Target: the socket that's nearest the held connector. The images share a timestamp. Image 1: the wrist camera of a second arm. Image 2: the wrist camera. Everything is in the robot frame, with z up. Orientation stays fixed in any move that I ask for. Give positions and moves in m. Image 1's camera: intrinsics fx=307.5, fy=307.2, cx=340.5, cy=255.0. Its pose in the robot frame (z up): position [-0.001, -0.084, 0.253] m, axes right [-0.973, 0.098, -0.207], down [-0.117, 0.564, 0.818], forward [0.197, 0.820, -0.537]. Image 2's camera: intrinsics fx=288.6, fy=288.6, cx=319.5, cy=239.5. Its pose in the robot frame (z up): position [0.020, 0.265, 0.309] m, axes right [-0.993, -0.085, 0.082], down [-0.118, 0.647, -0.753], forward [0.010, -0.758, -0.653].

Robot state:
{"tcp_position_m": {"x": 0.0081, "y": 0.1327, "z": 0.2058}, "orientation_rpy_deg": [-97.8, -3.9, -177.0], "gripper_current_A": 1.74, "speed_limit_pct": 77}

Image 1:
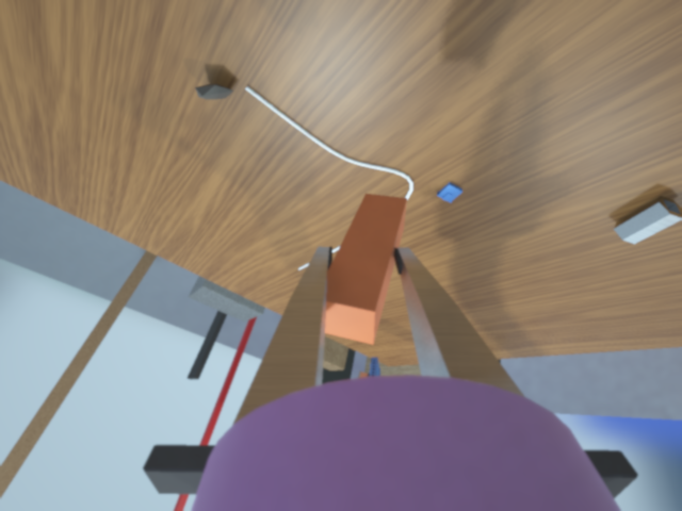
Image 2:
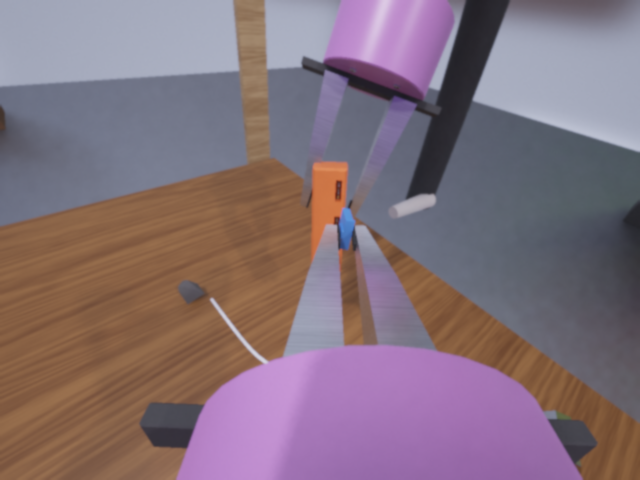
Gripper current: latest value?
1.74 A
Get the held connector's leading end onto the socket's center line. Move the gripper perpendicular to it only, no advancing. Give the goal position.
{"x": 0.0115, "y": 0.1323, "z": 0.2075}
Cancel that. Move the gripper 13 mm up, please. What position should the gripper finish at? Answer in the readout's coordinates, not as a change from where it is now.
{"x": 0.0081, "y": 0.1327, "z": 0.2188}
